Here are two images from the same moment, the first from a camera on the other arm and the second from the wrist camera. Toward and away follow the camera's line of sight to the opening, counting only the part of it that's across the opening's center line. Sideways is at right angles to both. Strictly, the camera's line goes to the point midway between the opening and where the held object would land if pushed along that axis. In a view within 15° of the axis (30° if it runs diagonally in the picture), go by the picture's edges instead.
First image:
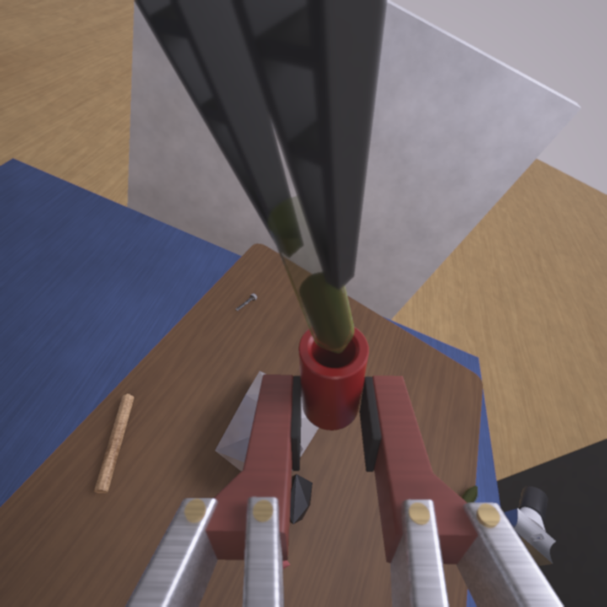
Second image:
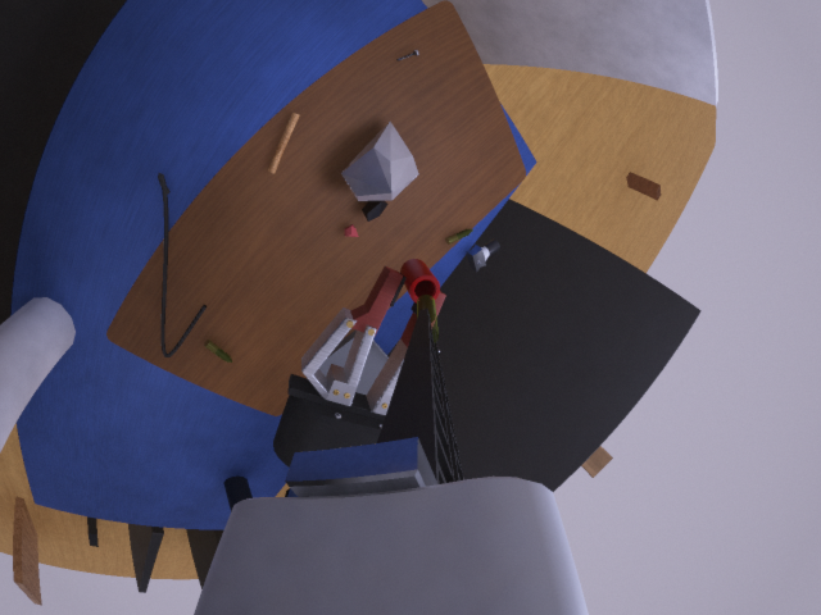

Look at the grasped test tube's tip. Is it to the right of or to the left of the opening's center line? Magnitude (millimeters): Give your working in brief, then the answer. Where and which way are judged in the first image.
Tip at [338, 348], opening at [333, 347]
Gap along the axis ≈ 3.1 mm
Pushed straight in, it lands at [337, 354]
Its miss has a component of 4.9 px to the right
Scale that way ≈ 3.6 px/mm
Offset = 4.9 / 3.6 = 1.4 mm
Answer: Right, 1.4 mm
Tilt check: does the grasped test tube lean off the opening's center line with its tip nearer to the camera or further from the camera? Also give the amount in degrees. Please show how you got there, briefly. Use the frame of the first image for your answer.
Tip at [338, 348]
30 mm back along its center line: [317, 280]
If it were straight, that would be at [344, 268]
The difference has a component of 11.5 px nearer to the camera
At about 3.35 px/mm, that's 11.5 / 3.35 = 3.4 mm
Its back end leans asin(3.4 / 30) = 7° that way, so its tip points further from the camera
Answer: Further, 7°
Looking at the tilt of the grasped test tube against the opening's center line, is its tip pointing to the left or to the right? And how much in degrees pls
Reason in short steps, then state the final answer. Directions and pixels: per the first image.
Tip at [338, 348]
30 mm back along its center line: [317, 280]
If it were straight, that would be at [344, 268]
The difference has a component of 25.6 px to the left
At about 4.76 px/mm, that's 25.6 / 4.76 = 5.4 mm
Its back end leans asin(5.4 / 30) = 10° that way, so its tip points to the right
Answer: Right, 10°
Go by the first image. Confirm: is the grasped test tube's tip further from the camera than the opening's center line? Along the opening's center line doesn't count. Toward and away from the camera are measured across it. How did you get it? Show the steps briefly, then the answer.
The first image: tip at [338, 348], opening at [333, 347]
The second image: tip at [425, 296], opening at [425, 290]
Let g be the gap along the axis, d the offset away from the first image's camera, and s the offset to the right in the first image
s ≈ 1.4 mm
In the first image it looks -0.3 mm out along the axis: 0.57 g + 0.82 d - 0.01 s = -0.3
In the second image it looks 3.5 mm out along the axis: 0.45 g - 0.41 d + 0.8 s = 3.5
Solving: g = 3.0 mm, d = -2.5 mm
Answer: No
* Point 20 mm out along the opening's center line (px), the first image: [336, 299]
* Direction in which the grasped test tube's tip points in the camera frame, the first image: [0.22, 0.57, 0.79]
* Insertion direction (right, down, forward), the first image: [0.03, 0.66, 0.75]
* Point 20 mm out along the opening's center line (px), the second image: [433, 303]
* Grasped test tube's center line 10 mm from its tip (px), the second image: [426, 303]
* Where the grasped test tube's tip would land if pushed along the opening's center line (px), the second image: [424, 294]
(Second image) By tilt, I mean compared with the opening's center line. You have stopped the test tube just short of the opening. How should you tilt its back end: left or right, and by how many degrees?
Right, 11°
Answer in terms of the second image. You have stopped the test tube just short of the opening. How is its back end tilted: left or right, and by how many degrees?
Left, 11°
